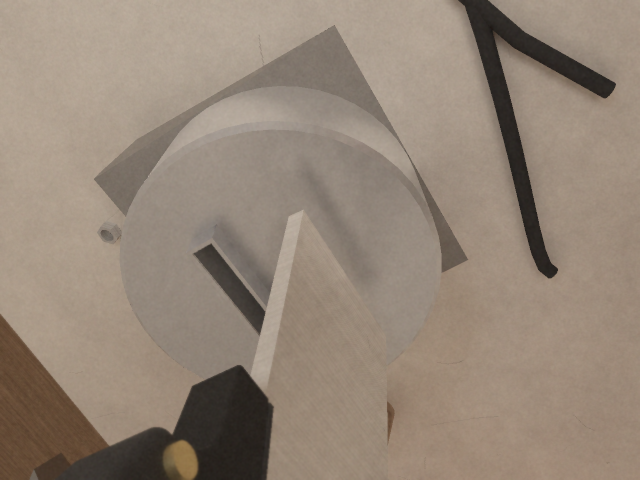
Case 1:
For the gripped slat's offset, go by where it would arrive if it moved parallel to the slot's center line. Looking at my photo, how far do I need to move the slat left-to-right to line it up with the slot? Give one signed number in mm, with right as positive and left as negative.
-26.6 mm
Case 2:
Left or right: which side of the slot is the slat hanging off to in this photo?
right
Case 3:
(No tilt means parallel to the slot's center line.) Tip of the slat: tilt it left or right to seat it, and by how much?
Left by 4°
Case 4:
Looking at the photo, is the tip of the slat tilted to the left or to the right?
To the right.
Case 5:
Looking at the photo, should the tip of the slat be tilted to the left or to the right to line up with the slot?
To the left.
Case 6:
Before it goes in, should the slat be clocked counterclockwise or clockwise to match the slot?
counterclockwise
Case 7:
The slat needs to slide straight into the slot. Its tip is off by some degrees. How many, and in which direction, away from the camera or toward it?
6 degrees, toward the camera.
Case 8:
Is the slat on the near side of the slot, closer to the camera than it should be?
Yes
